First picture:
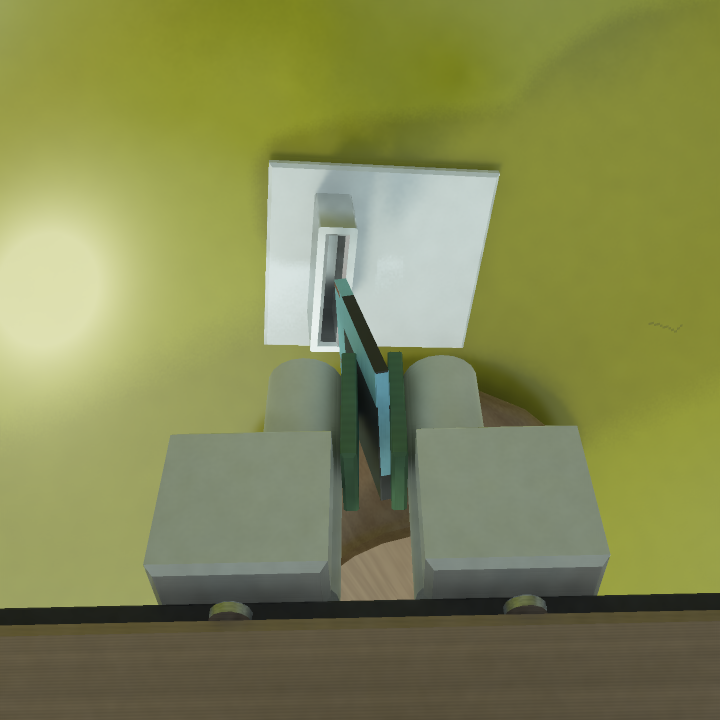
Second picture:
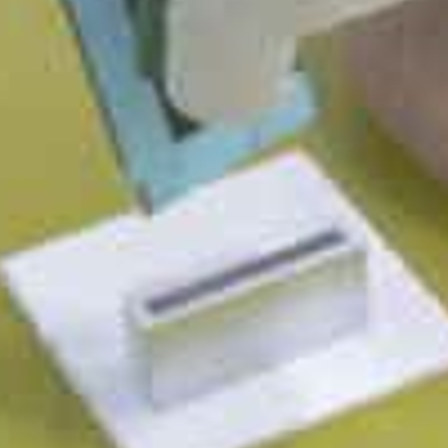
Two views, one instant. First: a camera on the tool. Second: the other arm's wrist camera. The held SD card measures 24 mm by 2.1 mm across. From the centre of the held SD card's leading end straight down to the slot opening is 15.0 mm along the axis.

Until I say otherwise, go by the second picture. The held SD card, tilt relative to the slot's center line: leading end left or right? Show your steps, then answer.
Leading end at (227, 164)
10 mm back along its center line: (205, 95)
If it were straight, that would be at (220, 95)
The difference has a component of 15.0 px left
At about 8.89 px/mm, that's 15.0 / 8.89 = 1.7 mm
Its rear end leans asin(1.7 / 10) = 10° that way, so its leading end points right
So: right
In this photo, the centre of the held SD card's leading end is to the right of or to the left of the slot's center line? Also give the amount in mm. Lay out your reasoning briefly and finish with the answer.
Leading end at (227, 164), slot at (243, 267)
Gap along the axis ≈ 15.0 mm
Pushed straight in, it lands at (238, 263)
Its miss has a component of 4.9 px left
Scale that way ≈ 8.47 px/mm
Offset = 4.9 / 8.47 = 0.6 mm
So: left, 0.6 mm
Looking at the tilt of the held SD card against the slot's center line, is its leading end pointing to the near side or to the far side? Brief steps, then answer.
Leading end at (227, 164)
10 mm back along its center line: (205, 95)
If it were straight, that would be at (220, 95)
The difference has a component of 2.2 px to the far side
At about 5.27 px/mm, that's 2.2 / 5.27 = 0.4 mm
Its rear end leans asin(0.4 / 10) = 2° that way, so its leading end points to the near side
So: near side
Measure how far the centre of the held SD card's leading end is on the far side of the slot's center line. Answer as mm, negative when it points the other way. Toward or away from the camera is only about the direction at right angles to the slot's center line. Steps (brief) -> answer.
The second picture: leading end at (227, 164), slot at (243, 267)
The first picture: leading end at (344, 337), slot at (332, 293)
Let g be the gap along the axis, d the offset away from the second picture's camera, and s the offset to the right in the second picture
s ≈ -0.6 mm
In the second picture it looks 11.9 mm out along the axis: 0.76 g + 0.65 d = 11.9
In the first picture it looks 1.0 mm across the axis (right is positive): 0.84 d - 0.54 s = 1.0
Solving: g = 15.0 mm, d = 0.8 mm
So: +0.8
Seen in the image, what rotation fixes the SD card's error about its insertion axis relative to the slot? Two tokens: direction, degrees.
clockwise 7
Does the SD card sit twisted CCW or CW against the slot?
It sits twisted 7° CCW.
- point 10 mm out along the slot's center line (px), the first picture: (336, 322)
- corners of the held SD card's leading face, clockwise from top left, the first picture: (334, 279), (345, 277), (353, 391), (342, 393)
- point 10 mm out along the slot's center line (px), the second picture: (236, 202)
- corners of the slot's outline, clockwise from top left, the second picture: (142, 297), (331, 224), (343, 238), (153, 312)
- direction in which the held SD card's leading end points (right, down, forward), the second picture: [0.22, 0.79, 0.57]
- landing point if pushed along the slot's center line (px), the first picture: (337, 292)
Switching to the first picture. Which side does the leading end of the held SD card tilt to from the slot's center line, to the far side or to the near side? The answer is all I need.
far side
